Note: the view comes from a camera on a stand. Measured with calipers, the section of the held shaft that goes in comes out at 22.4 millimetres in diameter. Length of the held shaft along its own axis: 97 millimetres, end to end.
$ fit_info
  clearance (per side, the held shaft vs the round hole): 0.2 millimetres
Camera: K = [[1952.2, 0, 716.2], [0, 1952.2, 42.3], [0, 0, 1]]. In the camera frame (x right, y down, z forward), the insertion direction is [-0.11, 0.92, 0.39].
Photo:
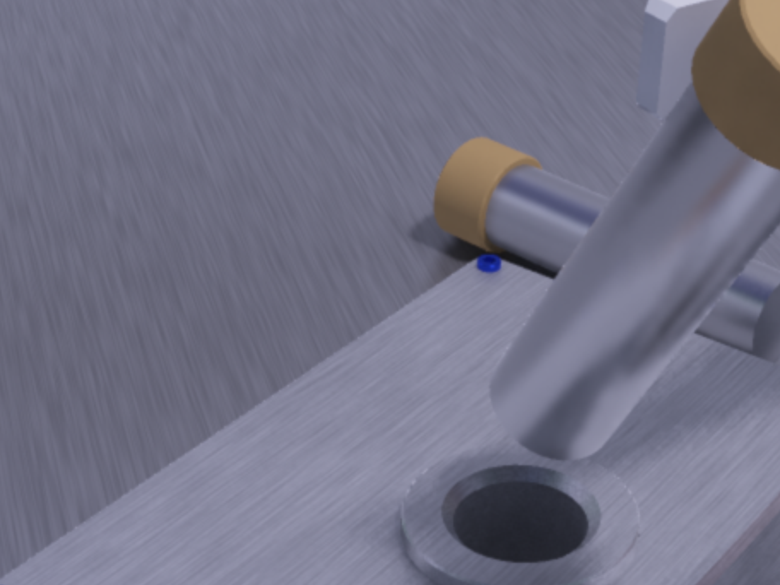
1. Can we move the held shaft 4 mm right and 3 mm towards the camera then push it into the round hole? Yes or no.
No. That move goes the wrong way. Tilt the held shaft's top 19 degrees left and 22 degrees away from the camera, pivoting on its lower end. Shift the held shaft 4 mm left and 3 mm towards the camera. Then slide it straight in.

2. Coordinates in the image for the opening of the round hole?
(521, 512)

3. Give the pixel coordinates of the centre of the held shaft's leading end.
(552, 400)

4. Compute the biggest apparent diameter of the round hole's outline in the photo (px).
135 px

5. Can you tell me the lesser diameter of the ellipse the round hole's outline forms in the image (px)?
83 px

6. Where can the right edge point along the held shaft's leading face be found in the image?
(614, 417)

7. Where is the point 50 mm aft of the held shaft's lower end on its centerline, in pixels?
(680, 227)

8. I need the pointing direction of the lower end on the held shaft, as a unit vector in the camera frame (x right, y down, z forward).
[-0.44, 0.63, 0.64]

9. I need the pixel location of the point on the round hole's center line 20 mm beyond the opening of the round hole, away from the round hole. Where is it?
(529, 411)

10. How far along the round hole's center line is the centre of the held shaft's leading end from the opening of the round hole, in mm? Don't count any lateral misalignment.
20 mm

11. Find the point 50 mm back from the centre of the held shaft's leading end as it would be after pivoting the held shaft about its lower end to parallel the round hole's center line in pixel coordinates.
(576, 128)

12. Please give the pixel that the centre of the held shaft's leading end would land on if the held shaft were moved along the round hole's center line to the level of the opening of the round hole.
(544, 500)
